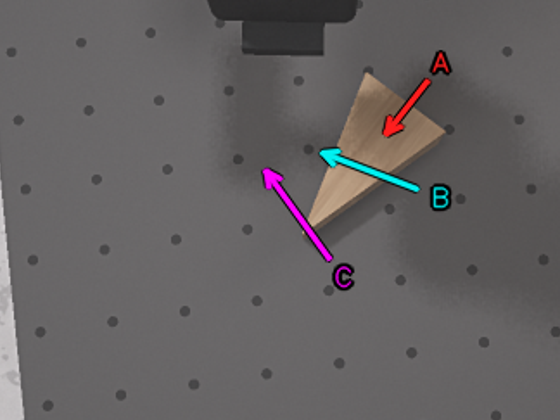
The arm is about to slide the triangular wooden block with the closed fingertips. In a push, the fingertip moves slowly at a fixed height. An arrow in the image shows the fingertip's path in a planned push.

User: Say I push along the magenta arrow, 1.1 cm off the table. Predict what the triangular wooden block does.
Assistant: It slides, and turns clockwise by about 45° (seen from above).
